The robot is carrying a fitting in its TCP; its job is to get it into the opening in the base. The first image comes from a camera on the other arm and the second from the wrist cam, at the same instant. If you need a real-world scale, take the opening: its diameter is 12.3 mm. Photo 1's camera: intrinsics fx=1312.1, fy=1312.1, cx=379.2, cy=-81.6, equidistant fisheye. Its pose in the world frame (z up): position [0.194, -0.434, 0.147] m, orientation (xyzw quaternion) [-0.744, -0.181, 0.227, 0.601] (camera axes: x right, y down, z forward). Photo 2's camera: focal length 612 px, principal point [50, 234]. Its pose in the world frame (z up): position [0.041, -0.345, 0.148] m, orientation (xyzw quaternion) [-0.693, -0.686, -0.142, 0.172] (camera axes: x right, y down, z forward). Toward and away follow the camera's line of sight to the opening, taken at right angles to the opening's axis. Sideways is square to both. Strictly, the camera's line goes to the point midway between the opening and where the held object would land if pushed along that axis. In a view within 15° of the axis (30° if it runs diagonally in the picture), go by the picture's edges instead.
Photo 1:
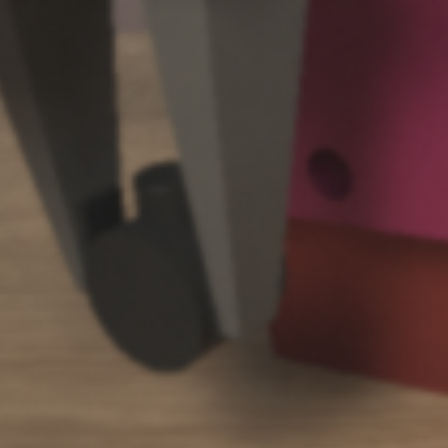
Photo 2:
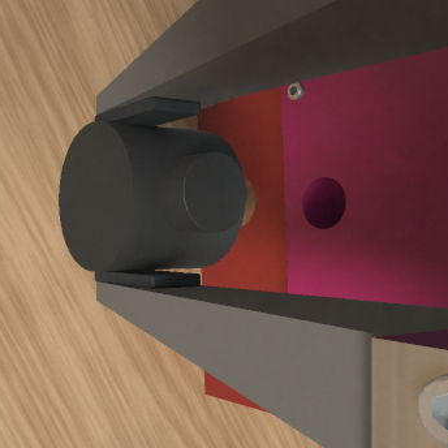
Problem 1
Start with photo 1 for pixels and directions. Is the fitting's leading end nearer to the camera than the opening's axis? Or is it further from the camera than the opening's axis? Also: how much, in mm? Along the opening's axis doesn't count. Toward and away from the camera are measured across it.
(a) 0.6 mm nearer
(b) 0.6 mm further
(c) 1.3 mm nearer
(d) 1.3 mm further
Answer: d
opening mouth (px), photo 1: [329, 174]
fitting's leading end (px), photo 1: [262, 227]
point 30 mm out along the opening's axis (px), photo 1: [243, 228]
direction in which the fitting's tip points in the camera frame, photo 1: [0.54, -0.21, 0.81]
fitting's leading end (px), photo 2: [237, 201]
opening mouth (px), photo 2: [323, 203]
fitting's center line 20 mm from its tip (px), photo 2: [163, 199]
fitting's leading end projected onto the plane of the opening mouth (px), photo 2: [315, 203]
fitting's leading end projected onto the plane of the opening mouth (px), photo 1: [330, 184]
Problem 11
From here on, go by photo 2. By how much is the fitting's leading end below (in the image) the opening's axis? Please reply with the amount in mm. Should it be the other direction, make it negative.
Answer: 0.2
